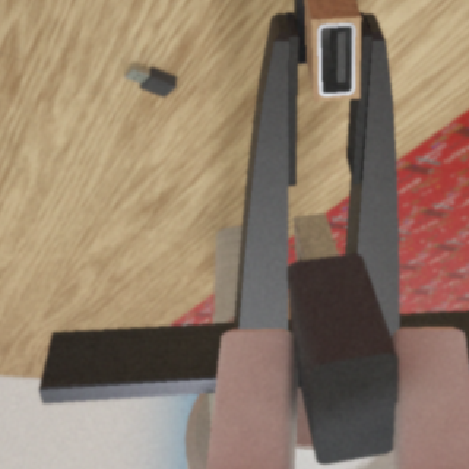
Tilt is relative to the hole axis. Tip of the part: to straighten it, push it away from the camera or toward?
Toward

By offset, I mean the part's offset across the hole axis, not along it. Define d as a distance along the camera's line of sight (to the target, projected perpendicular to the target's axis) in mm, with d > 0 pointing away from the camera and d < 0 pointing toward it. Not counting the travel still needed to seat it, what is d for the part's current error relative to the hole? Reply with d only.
5.6

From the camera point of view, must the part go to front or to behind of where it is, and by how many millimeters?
To front, 5.6 mm

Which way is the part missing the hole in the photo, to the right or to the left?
It's missing it to the left.

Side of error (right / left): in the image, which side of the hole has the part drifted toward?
Left

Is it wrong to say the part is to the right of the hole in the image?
Yes

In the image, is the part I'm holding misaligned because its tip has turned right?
No
